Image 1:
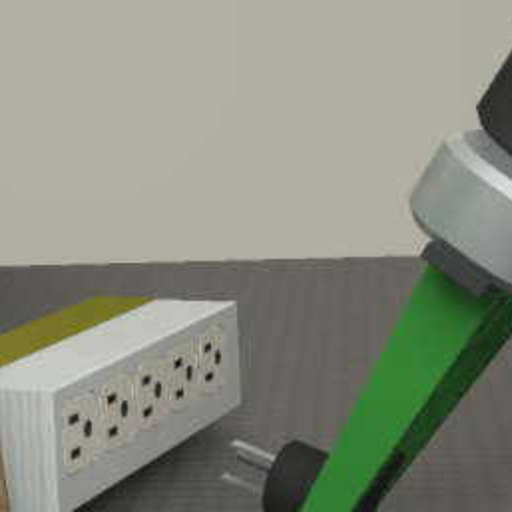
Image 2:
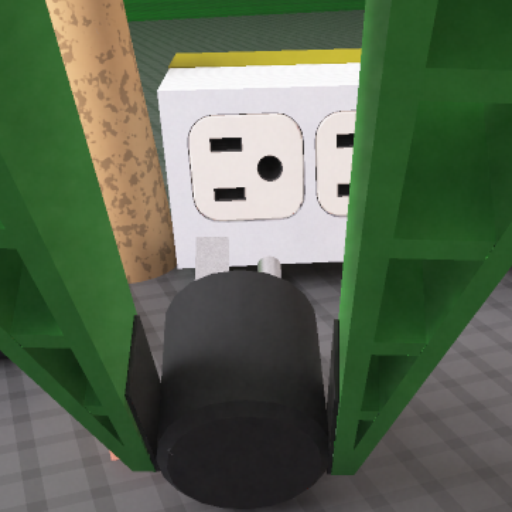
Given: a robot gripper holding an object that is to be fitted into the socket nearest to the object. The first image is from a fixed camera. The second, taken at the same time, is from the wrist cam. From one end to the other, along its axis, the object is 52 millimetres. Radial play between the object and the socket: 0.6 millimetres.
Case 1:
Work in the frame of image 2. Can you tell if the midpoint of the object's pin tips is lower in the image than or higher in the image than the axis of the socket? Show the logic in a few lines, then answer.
Tip at [239, 264], socket at [247, 169]
Gap along the axis ≈ 60.4 mm
Pushed straight in, it lands at [241, 185]
Its miss has a component of 16.4 px down in the image
Scale that way ≈ 3.87 px/mm
Offset = 16.4 / 3.87 = 4.2 mm
So: lower

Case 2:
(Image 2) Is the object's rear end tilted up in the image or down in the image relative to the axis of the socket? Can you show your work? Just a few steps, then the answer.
Tip at [239, 264]
50 mm back along its center line: [244, 458]
If it were straight, that would be at [237, 378]
The difference has a component of 88.4 px down in the image
At about 5.51 px/mm, that's 88.4 / 5.51 = 16.0 mm
Its rear end leans asin(16.0 / 50) = 19° that way, so its tip points up in the image
So: down

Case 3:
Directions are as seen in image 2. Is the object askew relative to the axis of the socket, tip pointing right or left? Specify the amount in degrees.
0°

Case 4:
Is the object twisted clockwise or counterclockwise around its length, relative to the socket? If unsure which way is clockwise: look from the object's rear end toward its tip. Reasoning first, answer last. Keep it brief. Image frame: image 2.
Across its tip, its midline runs from [199, 264] to [280, 263]
Matched to the socket, that would run from [199, 266] to [280, 262]
So it's rolled about 2° clockwise
So: clockwise

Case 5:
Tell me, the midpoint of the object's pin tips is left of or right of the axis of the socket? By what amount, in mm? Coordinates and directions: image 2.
left, 1.9 mm

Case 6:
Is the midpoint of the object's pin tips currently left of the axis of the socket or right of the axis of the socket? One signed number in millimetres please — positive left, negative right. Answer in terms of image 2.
1.9
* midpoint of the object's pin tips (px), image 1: [232, 456]
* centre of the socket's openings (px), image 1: [81, 432]
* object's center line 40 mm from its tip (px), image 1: [336, 501]
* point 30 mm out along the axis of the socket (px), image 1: [155, 437]
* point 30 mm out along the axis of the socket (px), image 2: [247, 201]
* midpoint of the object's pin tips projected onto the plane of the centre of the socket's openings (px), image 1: [79, 445]
